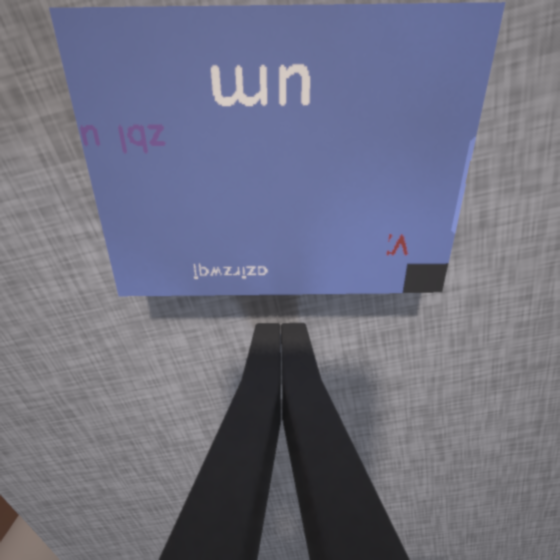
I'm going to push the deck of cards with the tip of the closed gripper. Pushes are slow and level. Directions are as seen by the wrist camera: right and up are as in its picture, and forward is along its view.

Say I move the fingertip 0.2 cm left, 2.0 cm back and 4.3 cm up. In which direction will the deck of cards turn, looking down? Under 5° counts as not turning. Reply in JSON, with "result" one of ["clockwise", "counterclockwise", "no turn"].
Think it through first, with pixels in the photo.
The push goes from [280, 343] to [275, 200].
In the photo, it goes mostly up.
The center of mass is at [278, 170].
The push's line passes through the center of mass.
Pushing up, through the center of mass, slides it with almost no turn.
Answer: {"result": "no turn"}
